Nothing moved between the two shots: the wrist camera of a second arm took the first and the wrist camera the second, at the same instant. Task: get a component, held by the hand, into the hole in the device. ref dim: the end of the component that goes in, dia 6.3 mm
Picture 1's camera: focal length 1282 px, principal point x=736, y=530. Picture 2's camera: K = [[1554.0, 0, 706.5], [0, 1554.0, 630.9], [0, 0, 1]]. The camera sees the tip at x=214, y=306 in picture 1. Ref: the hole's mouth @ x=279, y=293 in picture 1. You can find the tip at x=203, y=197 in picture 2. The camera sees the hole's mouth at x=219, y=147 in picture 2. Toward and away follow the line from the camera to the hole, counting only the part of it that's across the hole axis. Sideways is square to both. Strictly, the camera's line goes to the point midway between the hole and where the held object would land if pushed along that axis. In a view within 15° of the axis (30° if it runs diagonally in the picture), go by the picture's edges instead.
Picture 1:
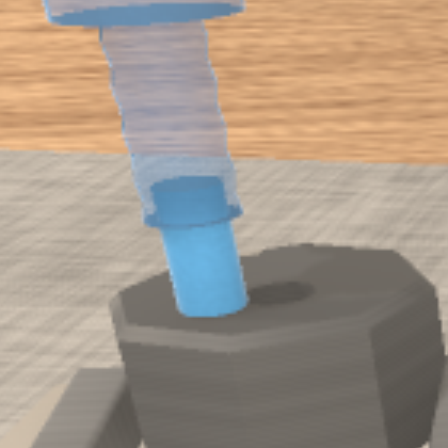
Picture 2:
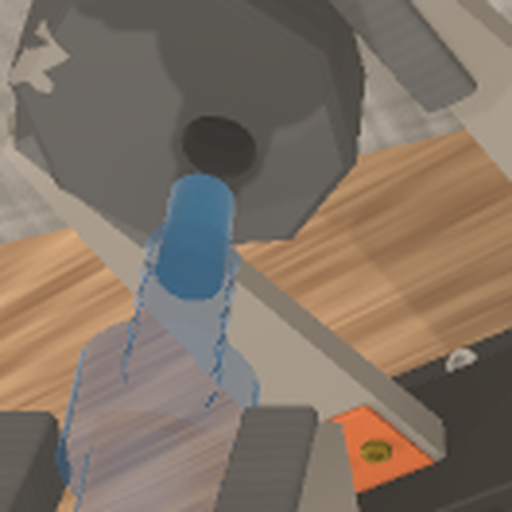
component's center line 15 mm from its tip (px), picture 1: x=178, y=148
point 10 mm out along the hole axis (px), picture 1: x=259, y=192
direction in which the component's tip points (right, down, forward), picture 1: [0.02, 0.88, 0.48]
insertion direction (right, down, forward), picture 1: [0.02, 0.88, 0.48]
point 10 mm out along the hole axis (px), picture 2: x=206, y=212
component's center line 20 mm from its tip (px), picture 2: x=178, y=335
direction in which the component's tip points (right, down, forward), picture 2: [-0.07, -0.81, 0.58]
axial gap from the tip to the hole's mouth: 0.2 mm
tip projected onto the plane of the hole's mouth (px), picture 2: x=203, y=196
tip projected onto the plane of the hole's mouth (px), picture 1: x=214, y=308
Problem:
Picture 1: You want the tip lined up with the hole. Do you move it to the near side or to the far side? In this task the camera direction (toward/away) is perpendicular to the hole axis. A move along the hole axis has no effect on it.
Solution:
far side
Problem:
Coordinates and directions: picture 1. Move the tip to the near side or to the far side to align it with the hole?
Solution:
far side
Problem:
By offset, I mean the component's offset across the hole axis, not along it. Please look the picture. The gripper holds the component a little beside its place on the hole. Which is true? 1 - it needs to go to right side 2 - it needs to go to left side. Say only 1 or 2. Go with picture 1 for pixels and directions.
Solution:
1
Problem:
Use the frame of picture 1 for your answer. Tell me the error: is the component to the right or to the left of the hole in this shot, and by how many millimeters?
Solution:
To the left, 6.2 millimeters
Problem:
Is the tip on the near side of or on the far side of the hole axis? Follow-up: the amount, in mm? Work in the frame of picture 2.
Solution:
6.6 mm to the far side
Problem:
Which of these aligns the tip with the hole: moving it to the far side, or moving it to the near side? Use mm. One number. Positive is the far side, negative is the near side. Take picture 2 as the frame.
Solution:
-6.6
